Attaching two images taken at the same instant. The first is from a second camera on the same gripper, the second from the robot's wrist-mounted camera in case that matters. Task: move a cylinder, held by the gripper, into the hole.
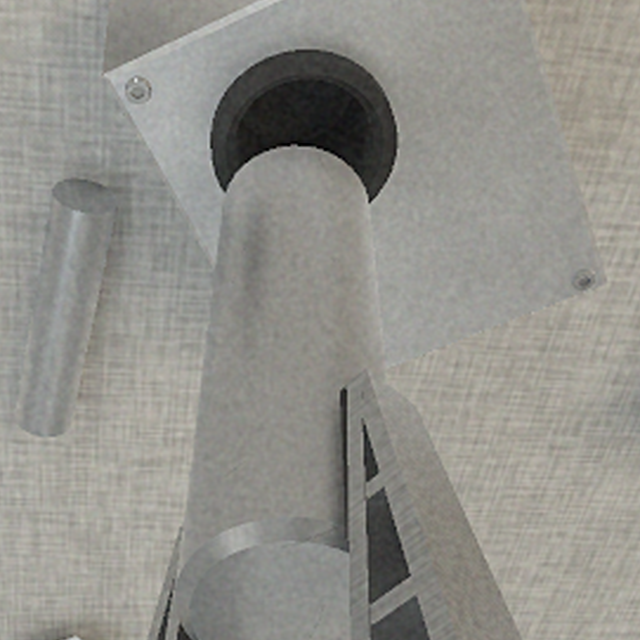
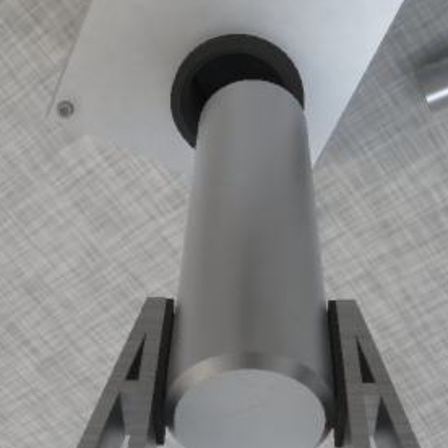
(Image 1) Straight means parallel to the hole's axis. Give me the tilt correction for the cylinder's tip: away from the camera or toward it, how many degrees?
Toward the camera, 4°
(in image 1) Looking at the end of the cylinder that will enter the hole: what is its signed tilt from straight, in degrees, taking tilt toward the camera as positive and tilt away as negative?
-4°
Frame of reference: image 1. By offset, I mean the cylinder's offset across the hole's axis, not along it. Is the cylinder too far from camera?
Yes
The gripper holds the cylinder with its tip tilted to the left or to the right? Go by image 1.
The tip is tilted to the right.
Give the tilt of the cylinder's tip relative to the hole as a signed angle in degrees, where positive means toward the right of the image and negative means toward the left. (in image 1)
+5°
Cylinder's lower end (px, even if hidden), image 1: [295, 210]
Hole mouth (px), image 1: [304, 150]
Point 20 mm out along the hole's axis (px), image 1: [314, 197]
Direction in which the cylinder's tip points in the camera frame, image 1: [0.02, -0.61, 0.79]
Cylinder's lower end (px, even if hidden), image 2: [252, 125]
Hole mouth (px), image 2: [237, 103]
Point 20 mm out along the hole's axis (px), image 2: [234, 126]
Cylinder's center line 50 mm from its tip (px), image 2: [251, 226]
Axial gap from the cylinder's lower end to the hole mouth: 18.5 mm
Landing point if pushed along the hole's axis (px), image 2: [254, 103]
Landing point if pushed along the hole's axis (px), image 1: [288, 166]
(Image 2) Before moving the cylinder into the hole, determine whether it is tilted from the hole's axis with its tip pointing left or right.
Left
